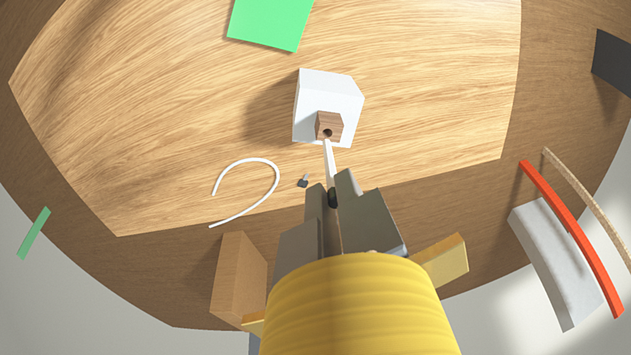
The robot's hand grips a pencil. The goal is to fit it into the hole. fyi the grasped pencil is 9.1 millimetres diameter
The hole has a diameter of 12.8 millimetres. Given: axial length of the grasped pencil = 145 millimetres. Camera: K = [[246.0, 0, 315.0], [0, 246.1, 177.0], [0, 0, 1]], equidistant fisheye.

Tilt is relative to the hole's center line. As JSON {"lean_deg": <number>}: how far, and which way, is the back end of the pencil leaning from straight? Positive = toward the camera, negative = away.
{"lean_deg": 15}

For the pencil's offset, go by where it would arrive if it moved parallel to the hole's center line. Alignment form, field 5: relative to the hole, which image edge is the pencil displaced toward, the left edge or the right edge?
Left edge
